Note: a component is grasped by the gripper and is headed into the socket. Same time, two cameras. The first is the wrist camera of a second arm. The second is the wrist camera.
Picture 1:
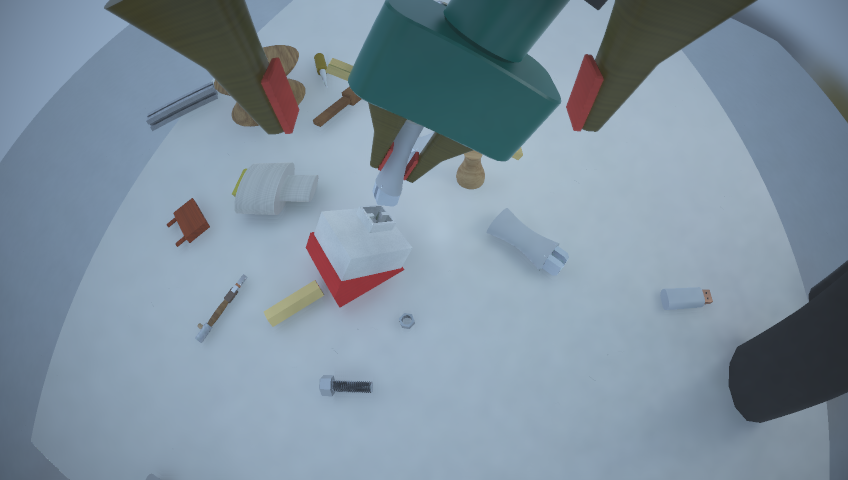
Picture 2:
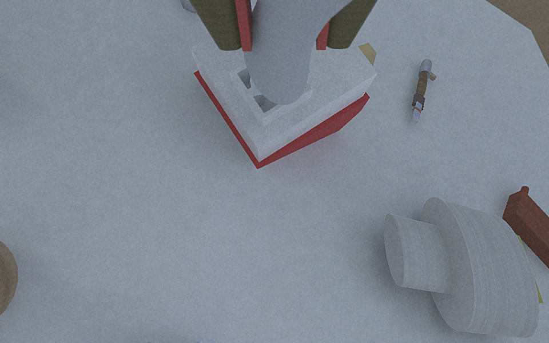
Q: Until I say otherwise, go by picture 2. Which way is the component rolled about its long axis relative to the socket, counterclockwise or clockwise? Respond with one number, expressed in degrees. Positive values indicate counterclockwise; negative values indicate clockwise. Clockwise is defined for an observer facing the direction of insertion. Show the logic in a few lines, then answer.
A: Across its leading end, its midline runs from (252, 75) to (289, 68)
Matched to the socket, that would run from (254, 81) to (286, 62)
So it's rolled about 20° clockwise
Final answer: -20
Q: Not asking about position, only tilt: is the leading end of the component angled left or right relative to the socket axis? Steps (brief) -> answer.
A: Leading end at (270, 71)
30 mm back along its center line: (285, 23)
If it were straight, that would be at (271, 12)
The difference has a component of 13.2 px right
At about 4.31 px/mm, that's 13.2 / 4.31 = 3.1 mm
Its back end leans asin(3.1 / 30) = 6° that way, so its leading end points left
Final answer: left
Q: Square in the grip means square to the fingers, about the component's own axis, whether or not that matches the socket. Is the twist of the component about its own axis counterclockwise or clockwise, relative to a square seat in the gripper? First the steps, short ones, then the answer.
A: Across its leading end, its midline runs from (252, 75) to (289, 68)
Square in the fingers, that would run from (251, 71) to (289, 72)
So it's rolled about 13° counterclockwise
Final answer: counterclockwise
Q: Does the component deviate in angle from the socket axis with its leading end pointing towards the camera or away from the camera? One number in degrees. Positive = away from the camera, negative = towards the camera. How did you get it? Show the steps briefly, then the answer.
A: If it were straight, the component would be seen about 26° from end-on
It's seen about 22° from end-on
Its back end leans 26 - 22 = 4° towards the camera, so its leading end points away from the camera
Final answer: +4
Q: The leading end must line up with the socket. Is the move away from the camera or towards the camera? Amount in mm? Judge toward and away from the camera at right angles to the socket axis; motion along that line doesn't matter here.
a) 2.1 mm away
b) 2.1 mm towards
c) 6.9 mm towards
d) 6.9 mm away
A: a
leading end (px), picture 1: (383, 201)
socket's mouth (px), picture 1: (377, 214)
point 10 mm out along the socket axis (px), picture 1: (382, 203)
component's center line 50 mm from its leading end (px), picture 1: (404, 136)
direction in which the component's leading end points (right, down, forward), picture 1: [-0.32, 0.79, 0.52]
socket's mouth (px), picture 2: (271, 80)
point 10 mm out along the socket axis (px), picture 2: (271, 66)
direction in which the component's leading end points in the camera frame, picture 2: [-0.12, 0.11, 0.99]
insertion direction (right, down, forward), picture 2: [-0.02, 0.20, 0.98]
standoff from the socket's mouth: 10.5 mm
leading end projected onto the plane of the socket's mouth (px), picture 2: (270, 86)
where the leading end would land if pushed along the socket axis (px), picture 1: (378, 212)
